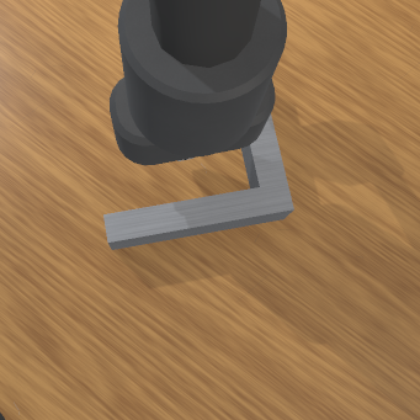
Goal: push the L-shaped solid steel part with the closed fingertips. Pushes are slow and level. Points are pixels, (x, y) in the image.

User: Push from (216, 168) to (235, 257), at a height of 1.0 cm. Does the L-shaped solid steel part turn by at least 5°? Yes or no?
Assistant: No
